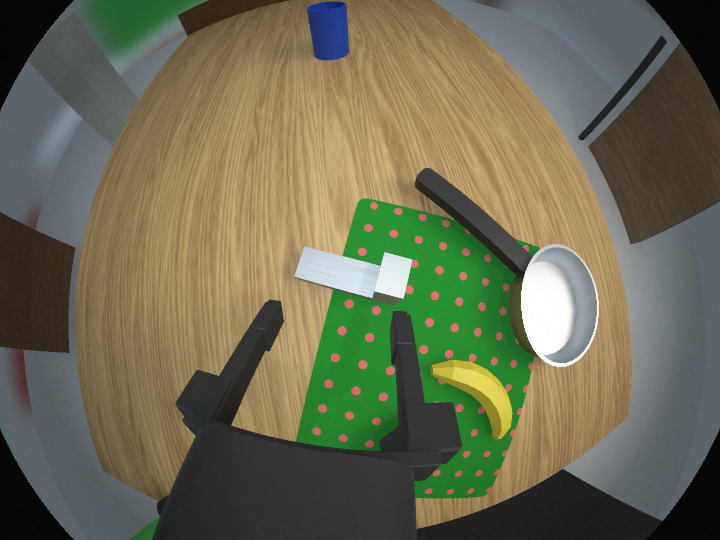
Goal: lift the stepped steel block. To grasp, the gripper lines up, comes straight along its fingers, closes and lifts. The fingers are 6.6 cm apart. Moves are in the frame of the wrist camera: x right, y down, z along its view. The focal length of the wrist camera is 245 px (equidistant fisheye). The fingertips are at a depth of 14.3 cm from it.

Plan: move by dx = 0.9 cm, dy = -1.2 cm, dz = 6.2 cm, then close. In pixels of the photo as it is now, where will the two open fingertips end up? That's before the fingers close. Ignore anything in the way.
(314, 286) and (392, 292)

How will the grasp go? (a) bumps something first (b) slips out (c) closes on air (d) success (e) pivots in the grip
a

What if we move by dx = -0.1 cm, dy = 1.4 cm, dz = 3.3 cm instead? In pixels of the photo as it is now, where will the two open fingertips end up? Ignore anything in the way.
(295, 323) and (383, 331)

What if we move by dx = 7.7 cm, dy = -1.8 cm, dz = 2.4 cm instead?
(402, 280) and (487, 286)

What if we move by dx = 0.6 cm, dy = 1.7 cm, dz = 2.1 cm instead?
(300, 331) and (395, 339)

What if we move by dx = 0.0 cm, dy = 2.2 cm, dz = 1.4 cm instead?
(290, 339) and (387, 349)
